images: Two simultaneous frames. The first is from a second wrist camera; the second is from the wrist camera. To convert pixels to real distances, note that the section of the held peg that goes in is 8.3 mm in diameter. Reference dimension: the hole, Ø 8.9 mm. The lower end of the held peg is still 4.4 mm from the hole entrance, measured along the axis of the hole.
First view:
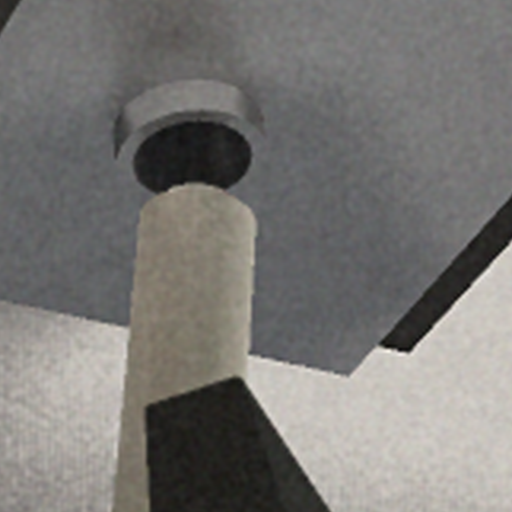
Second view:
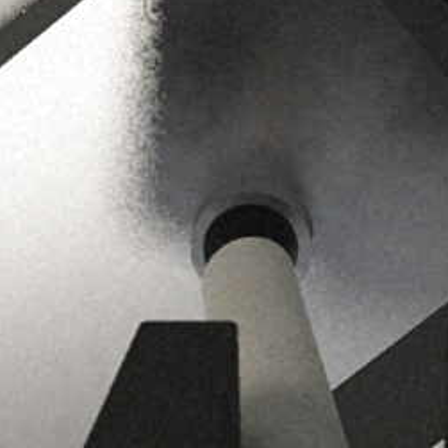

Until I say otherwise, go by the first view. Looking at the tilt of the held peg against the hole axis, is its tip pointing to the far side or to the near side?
near side
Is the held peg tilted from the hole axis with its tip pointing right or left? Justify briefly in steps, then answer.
Tip at (198, 207)
10 mm back along its center line: (189, 329)
If it were straight, that would be at (214, 321)
The difference has a component of 25.7 px left
At about 14.49 px/mm, that's 25.7 / 14.49 = 1.8 mm
Its rear end leans asin(1.8 / 10) = 10° that way, so its tip points right
=> right
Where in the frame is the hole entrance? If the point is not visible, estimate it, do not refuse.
(192, 160)
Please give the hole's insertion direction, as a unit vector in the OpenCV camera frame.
[-0.06, -0.71, 0.71]
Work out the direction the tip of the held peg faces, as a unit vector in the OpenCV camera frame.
[0.11, -0.78, 0.62]
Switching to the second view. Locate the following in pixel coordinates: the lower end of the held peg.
(246, 275)
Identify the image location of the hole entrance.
(250, 248)
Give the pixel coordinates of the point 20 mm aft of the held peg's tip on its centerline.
(279, 420)
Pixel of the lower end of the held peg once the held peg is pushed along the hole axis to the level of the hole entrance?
(250, 249)
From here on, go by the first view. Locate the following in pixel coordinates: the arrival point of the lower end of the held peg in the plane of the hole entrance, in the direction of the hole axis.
(192, 160)
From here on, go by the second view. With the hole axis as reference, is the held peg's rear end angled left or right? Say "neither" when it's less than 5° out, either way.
right
